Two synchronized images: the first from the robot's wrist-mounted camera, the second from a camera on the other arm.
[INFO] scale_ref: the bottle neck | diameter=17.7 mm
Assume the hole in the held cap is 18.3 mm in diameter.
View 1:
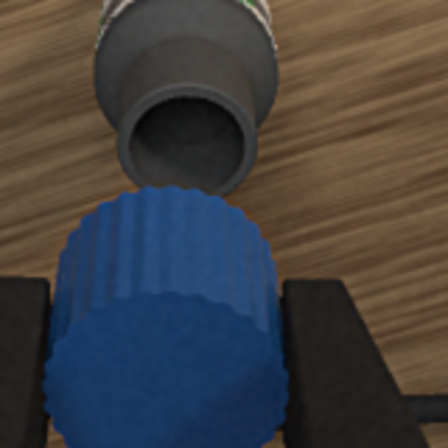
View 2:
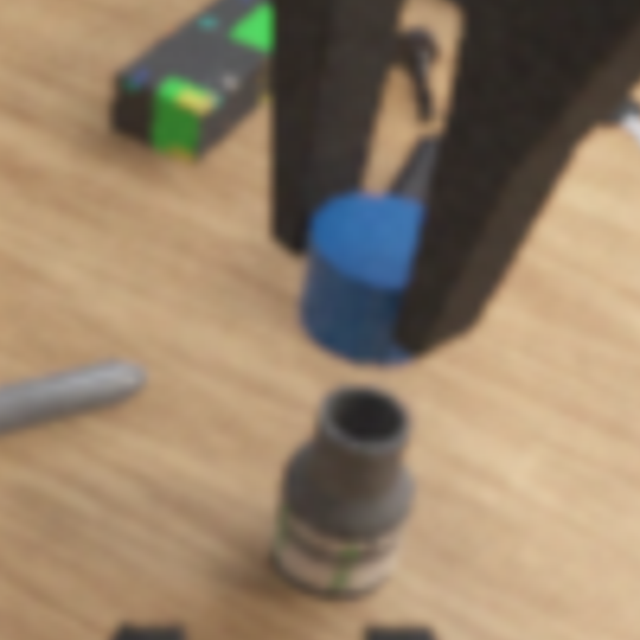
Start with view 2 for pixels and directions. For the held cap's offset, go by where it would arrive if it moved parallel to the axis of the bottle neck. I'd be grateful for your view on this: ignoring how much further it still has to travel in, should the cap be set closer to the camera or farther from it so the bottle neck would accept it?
farther
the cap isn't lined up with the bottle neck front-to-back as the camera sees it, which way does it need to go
back, away from the camera
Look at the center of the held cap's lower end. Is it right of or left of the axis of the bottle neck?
Left
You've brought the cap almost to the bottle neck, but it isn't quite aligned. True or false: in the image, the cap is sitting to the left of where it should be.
True
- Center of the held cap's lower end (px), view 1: (166, 278)
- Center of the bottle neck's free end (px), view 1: (187, 146)
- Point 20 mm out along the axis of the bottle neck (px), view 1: (189, 240)
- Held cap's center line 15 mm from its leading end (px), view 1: (165, 371)
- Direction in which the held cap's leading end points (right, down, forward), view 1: [0.02, -0.42, 0.91]
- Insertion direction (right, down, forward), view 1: [0.02, -0.42, 0.91]
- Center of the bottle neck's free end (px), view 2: (366, 415)
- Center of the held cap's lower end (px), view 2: (366, 320)
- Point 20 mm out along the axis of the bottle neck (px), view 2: (386, 334)
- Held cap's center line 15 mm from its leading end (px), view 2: (382, 252)
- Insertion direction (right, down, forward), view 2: [-0.12, 0.74, 0.66]
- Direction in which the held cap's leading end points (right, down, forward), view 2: [-0.12, 0.74, 0.66]
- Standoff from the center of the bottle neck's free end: 23 mm
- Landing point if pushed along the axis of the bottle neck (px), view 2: (344, 414)
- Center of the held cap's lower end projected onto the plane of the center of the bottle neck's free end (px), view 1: (167, 168)
